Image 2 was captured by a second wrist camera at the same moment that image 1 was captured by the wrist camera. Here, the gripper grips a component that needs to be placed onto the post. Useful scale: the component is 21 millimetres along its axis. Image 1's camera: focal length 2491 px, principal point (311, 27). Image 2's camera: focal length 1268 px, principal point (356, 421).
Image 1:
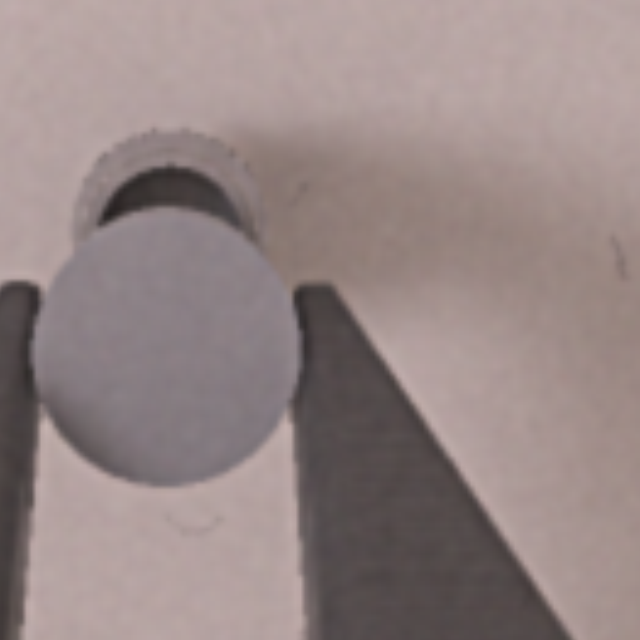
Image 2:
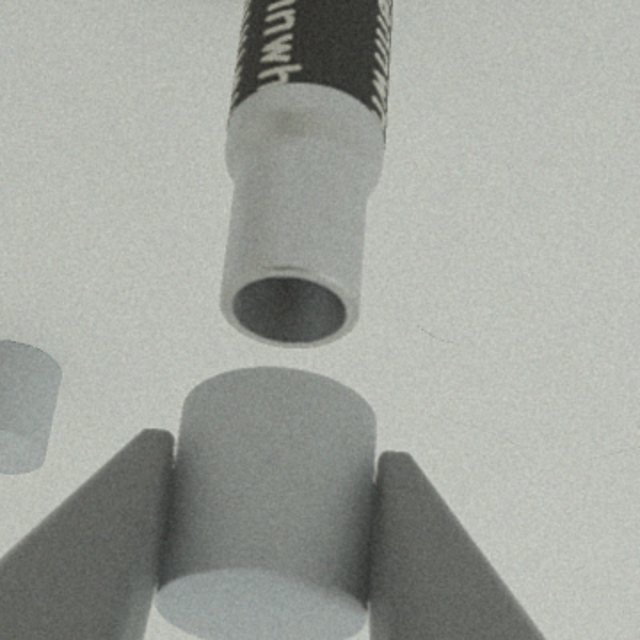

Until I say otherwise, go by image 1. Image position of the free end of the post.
(170, 239)

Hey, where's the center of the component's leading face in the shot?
(167, 328)

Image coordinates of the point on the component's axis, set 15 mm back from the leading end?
(167, 344)

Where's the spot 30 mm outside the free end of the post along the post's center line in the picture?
(170, 255)

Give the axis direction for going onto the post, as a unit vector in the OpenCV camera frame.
[-0.06, 0.04, 1.00]

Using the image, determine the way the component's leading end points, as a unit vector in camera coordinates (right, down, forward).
[-0.06, 0.04, 1.00]

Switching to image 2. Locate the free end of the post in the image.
(289, 311)

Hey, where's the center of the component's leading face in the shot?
(280, 417)

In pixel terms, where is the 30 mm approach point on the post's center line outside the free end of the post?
(265, 551)

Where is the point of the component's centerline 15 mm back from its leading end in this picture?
(267, 551)

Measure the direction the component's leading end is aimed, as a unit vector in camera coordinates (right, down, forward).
[0.05, -0.86, 0.51]

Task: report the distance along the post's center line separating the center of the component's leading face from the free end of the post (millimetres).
17.9

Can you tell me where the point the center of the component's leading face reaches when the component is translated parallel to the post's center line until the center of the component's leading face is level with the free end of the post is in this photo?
(293, 276)

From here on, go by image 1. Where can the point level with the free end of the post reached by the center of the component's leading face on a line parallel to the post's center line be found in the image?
(167, 313)

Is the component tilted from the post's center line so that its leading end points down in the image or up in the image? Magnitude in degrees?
0.0 degrees

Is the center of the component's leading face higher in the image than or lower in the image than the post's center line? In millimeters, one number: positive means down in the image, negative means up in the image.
6.5

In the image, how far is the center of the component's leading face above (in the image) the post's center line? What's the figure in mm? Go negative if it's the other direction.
-6.5
